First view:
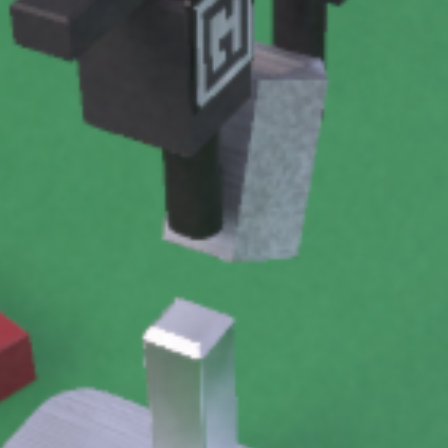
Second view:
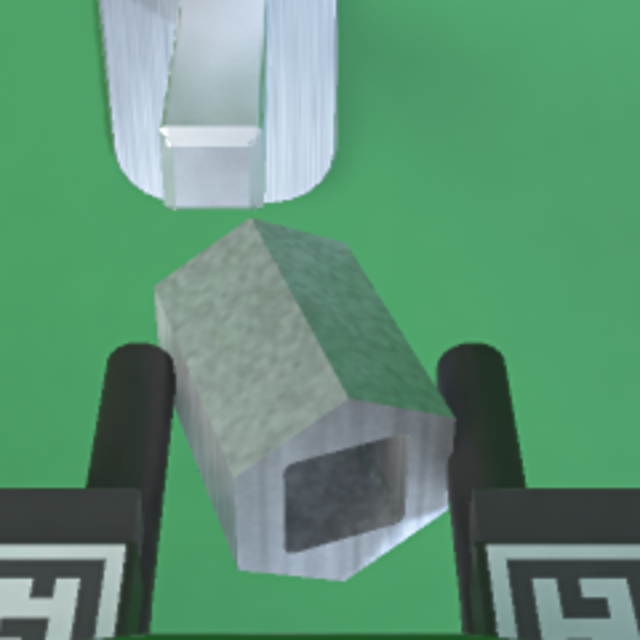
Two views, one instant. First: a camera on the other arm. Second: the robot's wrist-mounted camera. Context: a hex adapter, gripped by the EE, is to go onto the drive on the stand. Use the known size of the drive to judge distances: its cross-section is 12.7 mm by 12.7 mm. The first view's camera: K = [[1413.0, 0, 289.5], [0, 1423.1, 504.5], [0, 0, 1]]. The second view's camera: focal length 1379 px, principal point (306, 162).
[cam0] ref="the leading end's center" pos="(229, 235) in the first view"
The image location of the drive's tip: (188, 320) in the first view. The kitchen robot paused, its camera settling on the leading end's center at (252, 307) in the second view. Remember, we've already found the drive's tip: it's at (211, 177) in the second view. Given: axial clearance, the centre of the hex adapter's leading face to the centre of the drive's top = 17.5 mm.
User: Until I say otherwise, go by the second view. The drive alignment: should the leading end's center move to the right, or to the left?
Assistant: left

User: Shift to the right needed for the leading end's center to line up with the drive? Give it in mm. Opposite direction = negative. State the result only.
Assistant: -6.0

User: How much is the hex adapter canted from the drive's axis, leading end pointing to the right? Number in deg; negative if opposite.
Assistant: -20

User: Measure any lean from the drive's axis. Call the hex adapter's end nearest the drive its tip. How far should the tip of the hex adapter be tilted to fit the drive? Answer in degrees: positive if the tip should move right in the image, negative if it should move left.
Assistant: +20°

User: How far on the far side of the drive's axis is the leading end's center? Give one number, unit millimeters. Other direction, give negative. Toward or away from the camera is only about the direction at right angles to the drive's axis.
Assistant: 5.4

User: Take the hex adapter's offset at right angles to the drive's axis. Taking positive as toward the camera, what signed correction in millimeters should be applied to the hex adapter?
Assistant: +5.4 mm
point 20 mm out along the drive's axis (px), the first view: (183, 230)
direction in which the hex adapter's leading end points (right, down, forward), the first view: [-0.16, 0.85, 0.50]
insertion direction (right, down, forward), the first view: [-0.01, 0.67, 0.75]
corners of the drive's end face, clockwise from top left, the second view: (166, 142), (253, 142), (255, 211), (171, 211)
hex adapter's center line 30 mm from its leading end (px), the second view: (345, 493)
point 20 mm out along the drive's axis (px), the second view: (201, 281)
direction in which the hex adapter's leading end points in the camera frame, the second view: [-0.34, -0.54, 0.77]
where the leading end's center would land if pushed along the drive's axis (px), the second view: (256, 215)
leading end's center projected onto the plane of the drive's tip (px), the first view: (231, 313)
